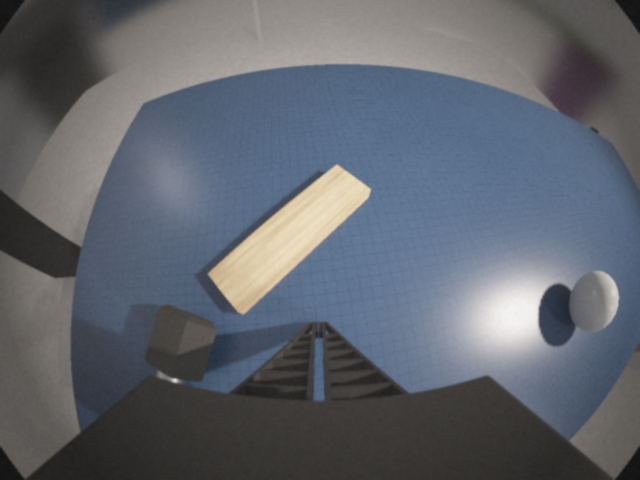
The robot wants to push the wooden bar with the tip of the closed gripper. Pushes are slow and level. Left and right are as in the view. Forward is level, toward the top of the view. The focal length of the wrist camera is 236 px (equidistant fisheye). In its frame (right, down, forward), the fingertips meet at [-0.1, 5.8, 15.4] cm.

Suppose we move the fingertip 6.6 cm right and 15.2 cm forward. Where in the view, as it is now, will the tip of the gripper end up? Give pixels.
[386, 158]

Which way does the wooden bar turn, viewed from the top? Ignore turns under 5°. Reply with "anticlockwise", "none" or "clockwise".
none
